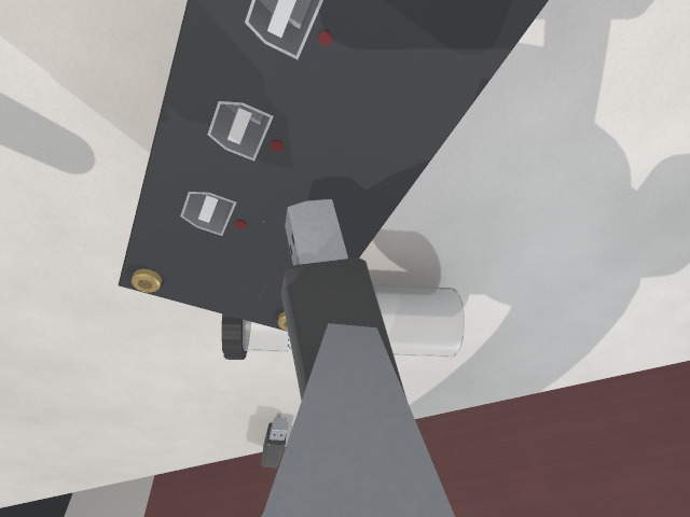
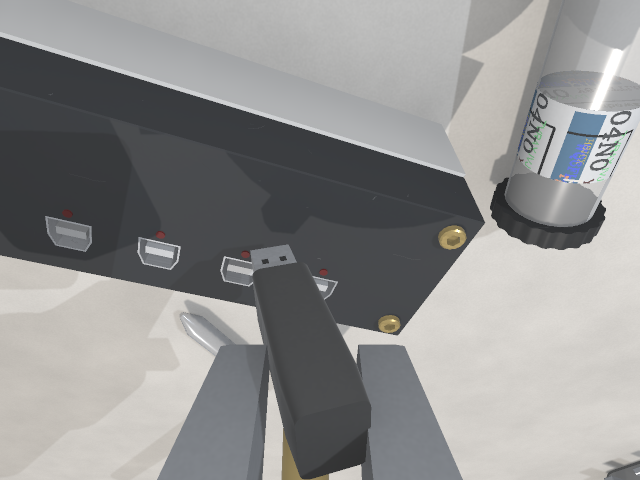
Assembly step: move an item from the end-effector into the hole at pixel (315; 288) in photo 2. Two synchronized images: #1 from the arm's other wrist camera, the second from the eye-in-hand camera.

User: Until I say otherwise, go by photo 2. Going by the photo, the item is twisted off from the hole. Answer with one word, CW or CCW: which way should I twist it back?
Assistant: CW

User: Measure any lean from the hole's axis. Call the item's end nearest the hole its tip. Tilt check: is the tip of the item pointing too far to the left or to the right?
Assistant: left

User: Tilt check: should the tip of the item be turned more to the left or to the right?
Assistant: right

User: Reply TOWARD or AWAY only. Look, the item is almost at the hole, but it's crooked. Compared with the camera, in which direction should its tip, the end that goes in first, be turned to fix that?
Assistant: TOWARD

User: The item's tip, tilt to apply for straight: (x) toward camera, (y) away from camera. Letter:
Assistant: x

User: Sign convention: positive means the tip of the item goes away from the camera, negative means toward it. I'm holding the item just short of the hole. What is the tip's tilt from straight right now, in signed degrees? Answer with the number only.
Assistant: 16.0

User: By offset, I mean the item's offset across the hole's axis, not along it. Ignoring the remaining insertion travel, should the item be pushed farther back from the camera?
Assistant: Yes.

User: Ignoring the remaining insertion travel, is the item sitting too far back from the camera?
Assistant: No.

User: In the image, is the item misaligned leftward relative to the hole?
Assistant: Yes

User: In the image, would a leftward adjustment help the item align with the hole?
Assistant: No
